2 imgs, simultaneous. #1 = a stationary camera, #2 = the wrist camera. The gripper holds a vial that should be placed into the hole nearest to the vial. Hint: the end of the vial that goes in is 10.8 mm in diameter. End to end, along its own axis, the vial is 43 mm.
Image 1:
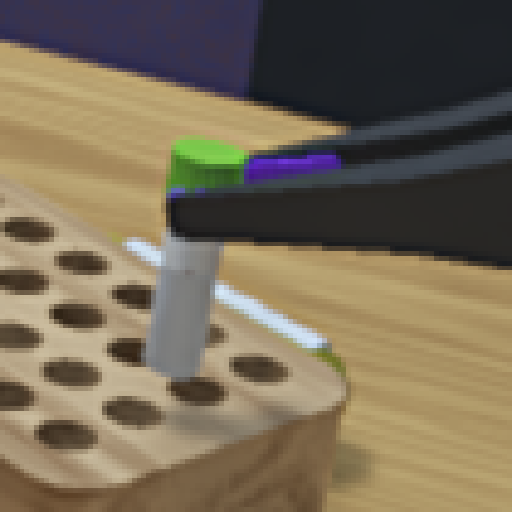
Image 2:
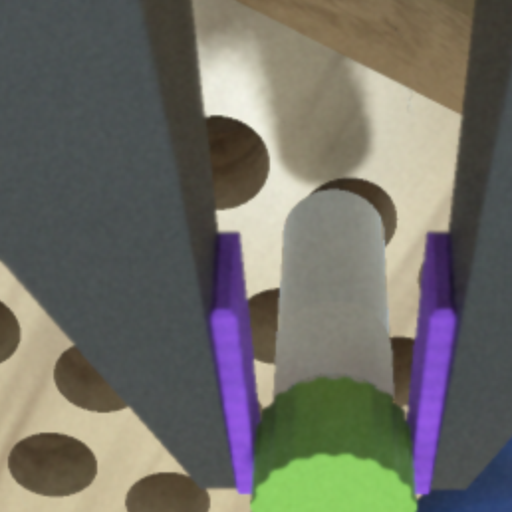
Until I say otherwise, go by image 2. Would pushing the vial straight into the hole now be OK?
Not yet. Tilt the vial's tail end 5° right, pivoting on its leading end. Move the vial 0.2 cm right and 0.6 cm away from the camera. Then push it straight in.
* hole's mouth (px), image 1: (132, 412)
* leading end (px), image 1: (171, 367)
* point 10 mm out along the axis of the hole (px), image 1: (140, 365)
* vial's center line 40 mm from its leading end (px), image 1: (206, 166)
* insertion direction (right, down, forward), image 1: [-0.12, 0.89, 0.43]
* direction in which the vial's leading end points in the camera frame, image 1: [-0.14, 0.92, 0.35]
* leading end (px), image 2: (333, 229)
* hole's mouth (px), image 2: (347, 222)
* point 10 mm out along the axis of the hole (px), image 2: (355, 269)
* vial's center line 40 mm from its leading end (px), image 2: (333, 489)
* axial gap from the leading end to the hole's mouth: 1.0 cm
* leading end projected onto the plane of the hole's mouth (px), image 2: (326, 182)
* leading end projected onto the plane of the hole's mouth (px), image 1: (164, 414)

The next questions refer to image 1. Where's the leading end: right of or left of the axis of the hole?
right
